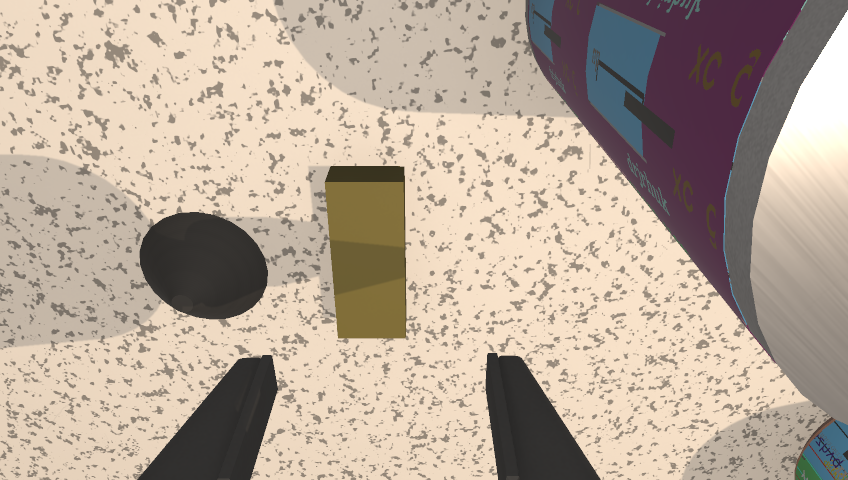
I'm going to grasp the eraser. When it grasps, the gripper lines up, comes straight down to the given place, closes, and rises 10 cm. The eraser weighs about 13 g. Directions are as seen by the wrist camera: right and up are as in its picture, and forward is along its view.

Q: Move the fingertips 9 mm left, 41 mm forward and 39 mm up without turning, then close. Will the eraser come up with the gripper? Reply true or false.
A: true
